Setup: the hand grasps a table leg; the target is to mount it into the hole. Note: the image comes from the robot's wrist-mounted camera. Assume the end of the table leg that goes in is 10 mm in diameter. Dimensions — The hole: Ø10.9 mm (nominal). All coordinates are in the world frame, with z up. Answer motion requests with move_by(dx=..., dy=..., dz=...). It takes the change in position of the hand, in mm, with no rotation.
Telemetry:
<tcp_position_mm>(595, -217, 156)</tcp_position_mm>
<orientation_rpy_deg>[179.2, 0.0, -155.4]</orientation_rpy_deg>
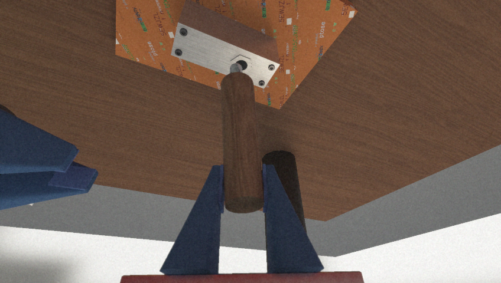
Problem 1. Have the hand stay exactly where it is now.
move_by(dx=0, dy=0, dz=0)
